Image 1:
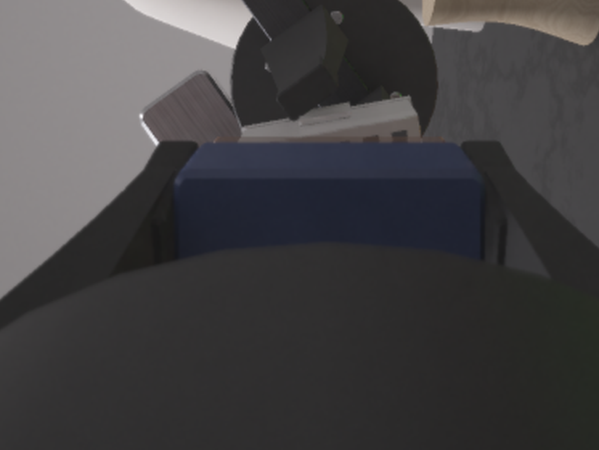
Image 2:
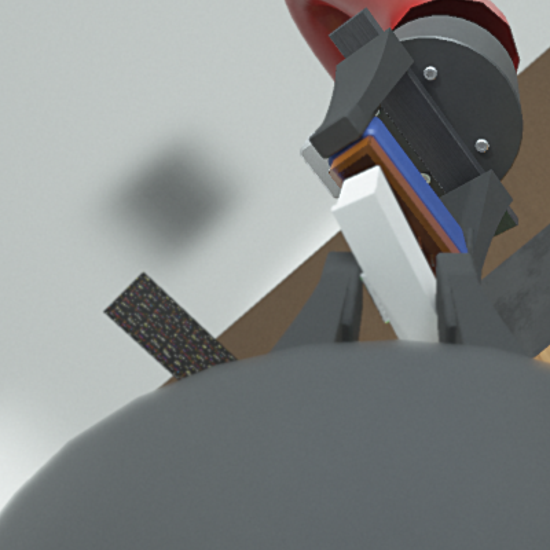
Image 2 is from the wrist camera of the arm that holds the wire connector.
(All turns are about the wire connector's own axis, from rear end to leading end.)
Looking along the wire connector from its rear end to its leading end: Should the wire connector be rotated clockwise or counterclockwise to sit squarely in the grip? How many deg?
clockwise, 26°
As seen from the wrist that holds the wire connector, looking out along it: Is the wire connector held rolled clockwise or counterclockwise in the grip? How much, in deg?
counterclockwise, 26°
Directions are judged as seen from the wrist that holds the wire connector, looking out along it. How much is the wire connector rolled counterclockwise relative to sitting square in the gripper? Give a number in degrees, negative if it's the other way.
26
